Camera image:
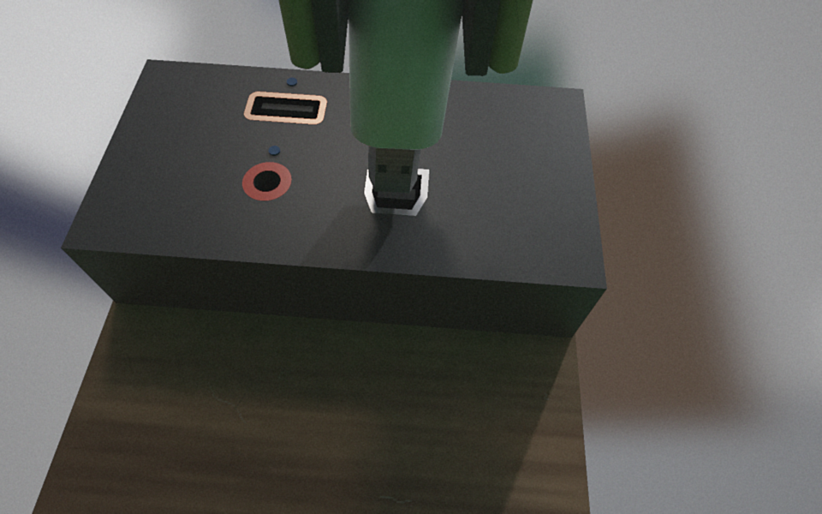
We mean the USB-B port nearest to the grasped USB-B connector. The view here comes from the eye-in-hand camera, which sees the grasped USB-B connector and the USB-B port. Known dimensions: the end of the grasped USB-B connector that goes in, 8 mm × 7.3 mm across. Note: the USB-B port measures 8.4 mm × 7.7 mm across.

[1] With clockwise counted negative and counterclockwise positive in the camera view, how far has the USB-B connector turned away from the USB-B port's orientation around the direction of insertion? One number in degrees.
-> +4°
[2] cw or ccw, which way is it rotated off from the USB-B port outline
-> ccw
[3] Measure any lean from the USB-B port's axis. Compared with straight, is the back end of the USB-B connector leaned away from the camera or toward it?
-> Away from the camera
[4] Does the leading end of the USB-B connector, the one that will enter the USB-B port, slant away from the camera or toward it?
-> toward
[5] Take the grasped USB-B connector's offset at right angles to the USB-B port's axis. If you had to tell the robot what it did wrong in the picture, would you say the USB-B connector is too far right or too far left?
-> I'd say it's too far left.
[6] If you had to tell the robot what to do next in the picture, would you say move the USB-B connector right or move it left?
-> I'd say move it right.
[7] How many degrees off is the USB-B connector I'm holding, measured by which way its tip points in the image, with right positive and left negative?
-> -3°
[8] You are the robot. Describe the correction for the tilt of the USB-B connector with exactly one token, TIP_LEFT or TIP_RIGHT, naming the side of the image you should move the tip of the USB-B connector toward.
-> TIP_RIGHT
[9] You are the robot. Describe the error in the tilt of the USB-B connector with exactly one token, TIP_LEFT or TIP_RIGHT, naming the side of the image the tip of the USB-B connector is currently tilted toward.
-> TIP_LEFT
